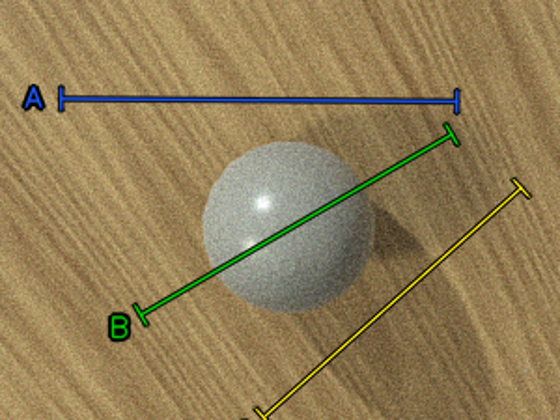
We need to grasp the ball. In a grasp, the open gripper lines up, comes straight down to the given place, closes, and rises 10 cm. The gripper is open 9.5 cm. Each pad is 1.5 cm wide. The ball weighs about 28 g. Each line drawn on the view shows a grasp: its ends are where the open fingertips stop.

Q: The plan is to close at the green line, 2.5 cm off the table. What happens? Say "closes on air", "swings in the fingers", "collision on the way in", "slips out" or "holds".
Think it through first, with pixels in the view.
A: Open fingertips: [140, 315] and [451, 134]
Way in: clear.
The fingers overlap it by 2.0 cm from their tips.
Width at the pads: 4.3 cm
Once gripped, the pads press on it about 10° from head-on.
Weight: about 28 g
Center of mass: [288, 228], 0.1 cm horizontally from the middle of where it's gripped
The pads can hold that.
Answer: holds
